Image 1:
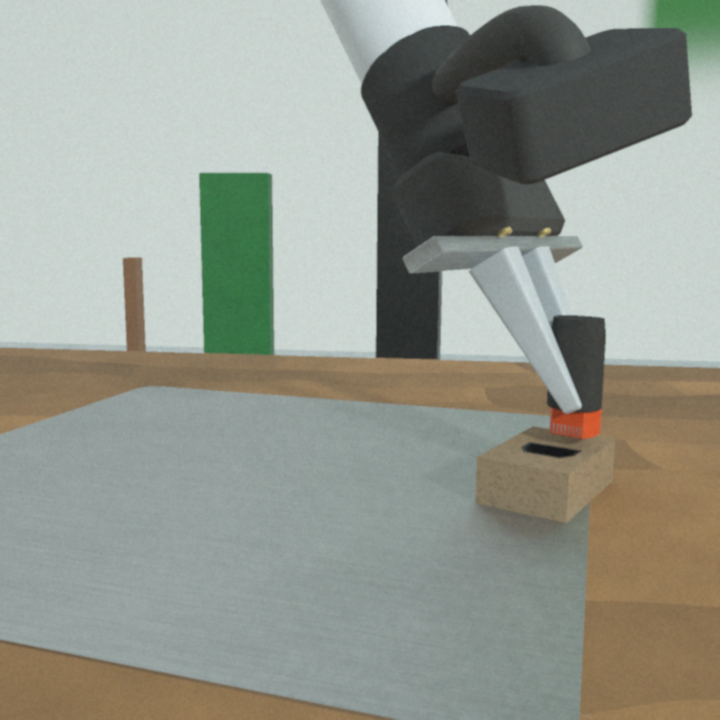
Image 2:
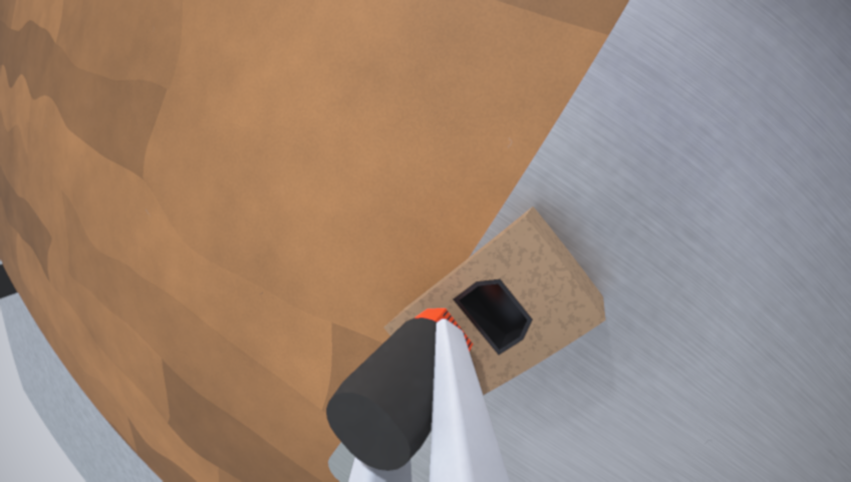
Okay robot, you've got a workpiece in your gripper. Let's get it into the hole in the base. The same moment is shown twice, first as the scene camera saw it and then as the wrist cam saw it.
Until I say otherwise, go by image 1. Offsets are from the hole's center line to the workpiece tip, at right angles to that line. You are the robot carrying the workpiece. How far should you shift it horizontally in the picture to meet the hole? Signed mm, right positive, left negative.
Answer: -7.8 mm
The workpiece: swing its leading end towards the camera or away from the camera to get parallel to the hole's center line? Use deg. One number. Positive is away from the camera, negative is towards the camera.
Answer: 0
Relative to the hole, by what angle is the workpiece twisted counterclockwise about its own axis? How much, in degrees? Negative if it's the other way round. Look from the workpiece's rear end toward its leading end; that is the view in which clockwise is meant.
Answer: -2
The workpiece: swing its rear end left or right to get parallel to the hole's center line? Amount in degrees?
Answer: 0°
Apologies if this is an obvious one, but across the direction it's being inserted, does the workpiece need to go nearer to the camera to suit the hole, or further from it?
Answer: nearer
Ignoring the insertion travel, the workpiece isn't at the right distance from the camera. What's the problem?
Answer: It's too far from the camera.
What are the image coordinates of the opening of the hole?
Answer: [548, 450]
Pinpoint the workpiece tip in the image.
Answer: [572, 433]
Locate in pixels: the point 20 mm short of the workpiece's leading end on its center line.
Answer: [575, 378]
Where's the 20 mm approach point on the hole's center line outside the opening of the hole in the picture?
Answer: [551, 394]
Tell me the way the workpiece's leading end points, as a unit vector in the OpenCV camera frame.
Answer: [-0.01, 0.99, 0.17]
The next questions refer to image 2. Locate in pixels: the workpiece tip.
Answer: [444, 335]
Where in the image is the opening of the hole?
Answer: [495, 314]
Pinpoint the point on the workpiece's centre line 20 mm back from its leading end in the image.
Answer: [414, 374]
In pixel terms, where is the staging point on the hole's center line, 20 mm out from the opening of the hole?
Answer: [476, 350]
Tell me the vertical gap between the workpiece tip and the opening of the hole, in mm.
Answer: 3.9
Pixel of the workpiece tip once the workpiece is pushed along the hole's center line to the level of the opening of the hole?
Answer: [448, 329]
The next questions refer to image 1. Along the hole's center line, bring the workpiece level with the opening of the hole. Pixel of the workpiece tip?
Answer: [571, 443]
